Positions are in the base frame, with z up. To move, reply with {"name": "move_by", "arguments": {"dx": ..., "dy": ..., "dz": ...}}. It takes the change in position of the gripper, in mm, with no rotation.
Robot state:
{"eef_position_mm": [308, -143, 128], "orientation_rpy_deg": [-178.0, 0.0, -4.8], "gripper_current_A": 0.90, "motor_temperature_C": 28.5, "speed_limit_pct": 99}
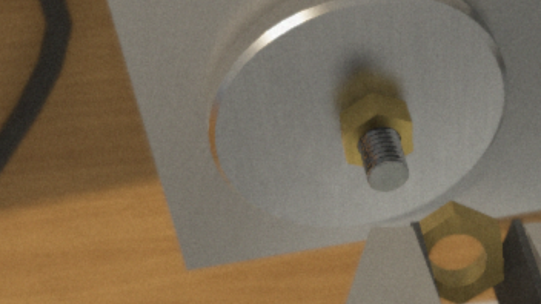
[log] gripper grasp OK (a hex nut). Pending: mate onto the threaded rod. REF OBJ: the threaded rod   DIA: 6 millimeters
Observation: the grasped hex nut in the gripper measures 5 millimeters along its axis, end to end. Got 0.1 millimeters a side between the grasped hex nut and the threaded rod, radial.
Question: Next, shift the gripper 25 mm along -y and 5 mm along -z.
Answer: {"name": "move_by", "arguments": {"dx": 0, "dy": -25, "dz": -5}}

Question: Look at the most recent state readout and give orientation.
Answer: [-178.0, 0.0, -4.8]
